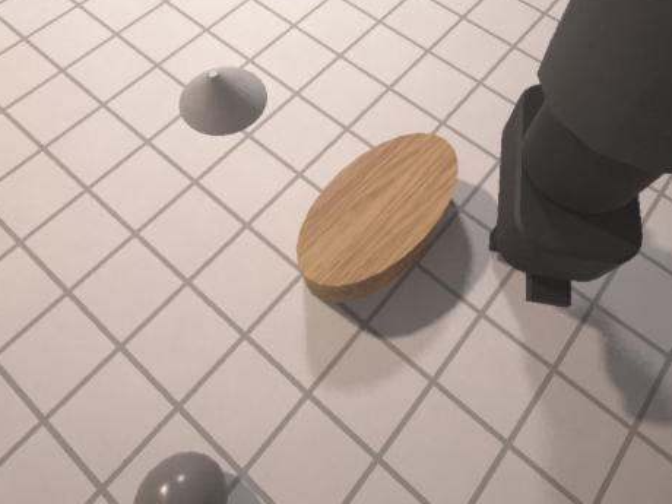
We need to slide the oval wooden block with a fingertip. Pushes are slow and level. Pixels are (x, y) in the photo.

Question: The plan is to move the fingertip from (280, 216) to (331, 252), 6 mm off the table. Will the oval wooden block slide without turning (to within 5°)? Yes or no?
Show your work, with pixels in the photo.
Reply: In the photo, it goes mostly right.
The center of mass is at (379, 216). Projected to the push's height, it's at (378, 224).
The push's line passes below the center of mass.
Pushing right, below the center of mass, turns it counterclockwise.
Answer: No
